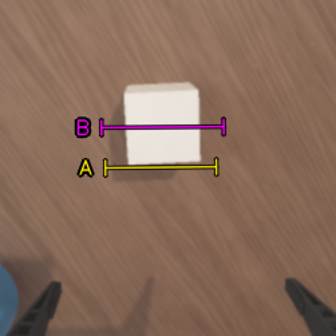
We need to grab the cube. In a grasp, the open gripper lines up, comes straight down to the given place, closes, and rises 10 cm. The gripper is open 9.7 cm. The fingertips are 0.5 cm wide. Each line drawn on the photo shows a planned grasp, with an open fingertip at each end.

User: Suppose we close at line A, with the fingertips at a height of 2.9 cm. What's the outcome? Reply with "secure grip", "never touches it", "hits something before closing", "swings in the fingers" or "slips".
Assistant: never touches it
